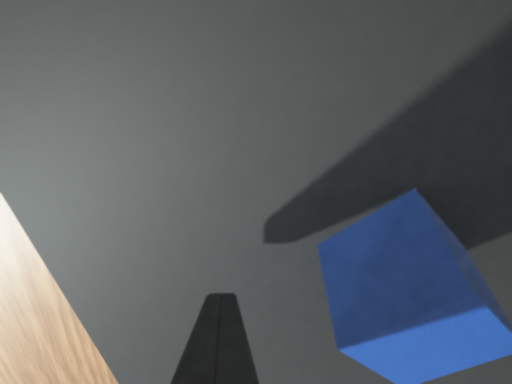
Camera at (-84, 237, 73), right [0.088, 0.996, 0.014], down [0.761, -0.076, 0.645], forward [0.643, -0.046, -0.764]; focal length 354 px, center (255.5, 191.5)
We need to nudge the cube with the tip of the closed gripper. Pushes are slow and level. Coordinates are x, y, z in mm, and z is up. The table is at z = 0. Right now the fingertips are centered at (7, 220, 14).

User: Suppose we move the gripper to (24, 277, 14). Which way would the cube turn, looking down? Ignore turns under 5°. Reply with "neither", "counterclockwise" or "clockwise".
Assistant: counterclockwise
